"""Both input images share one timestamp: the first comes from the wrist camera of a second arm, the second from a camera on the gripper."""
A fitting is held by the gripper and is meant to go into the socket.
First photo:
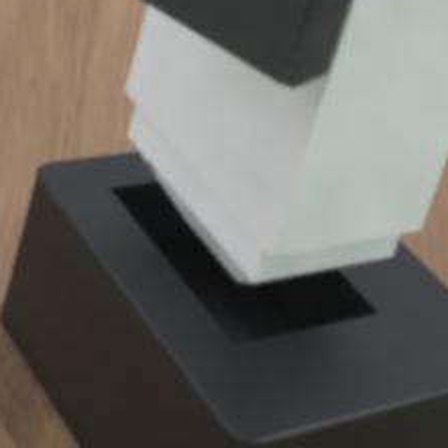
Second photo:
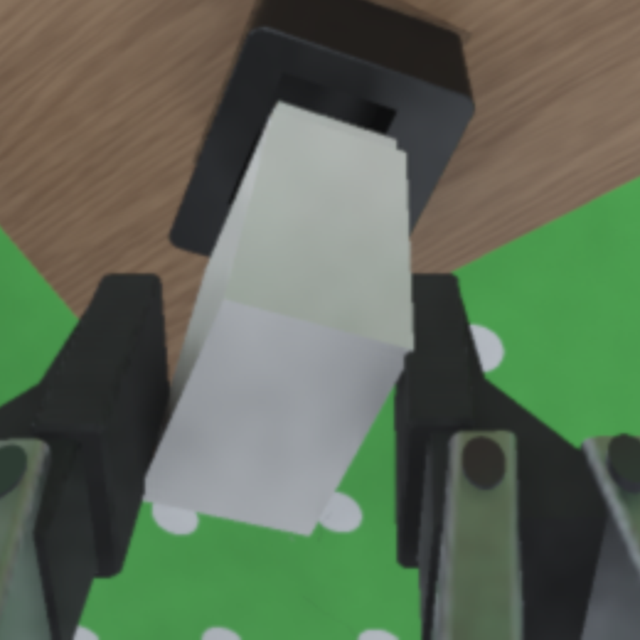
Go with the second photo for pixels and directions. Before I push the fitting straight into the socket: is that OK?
Yes. It's lined up and straight, so guide it straight in.
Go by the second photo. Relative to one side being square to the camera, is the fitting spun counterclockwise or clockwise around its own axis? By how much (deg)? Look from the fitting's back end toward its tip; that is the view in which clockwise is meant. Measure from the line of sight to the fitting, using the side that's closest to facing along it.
13° clockwise
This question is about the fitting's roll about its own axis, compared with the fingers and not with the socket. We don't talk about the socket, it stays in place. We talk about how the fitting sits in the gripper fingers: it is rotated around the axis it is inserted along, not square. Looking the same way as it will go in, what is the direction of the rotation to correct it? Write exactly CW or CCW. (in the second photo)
CCW
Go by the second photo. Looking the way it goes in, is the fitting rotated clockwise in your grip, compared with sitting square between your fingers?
Yes
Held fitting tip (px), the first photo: (240, 246)
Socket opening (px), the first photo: (240, 249)
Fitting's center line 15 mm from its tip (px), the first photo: (270, 149)
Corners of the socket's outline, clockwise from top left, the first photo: (108, 187), (245, 169), (379, 313), (234, 345)
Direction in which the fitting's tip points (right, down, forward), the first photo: [-0.26, 0.91, 0.33]
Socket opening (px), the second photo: (311, 158)
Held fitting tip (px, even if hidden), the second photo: (312, 157)
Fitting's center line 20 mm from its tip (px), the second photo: (298, 241)
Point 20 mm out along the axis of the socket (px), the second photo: (298, 241)
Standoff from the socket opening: 0.2 mm
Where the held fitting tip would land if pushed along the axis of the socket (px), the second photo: (312, 156)
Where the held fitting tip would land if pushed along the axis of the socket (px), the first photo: (239, 247)
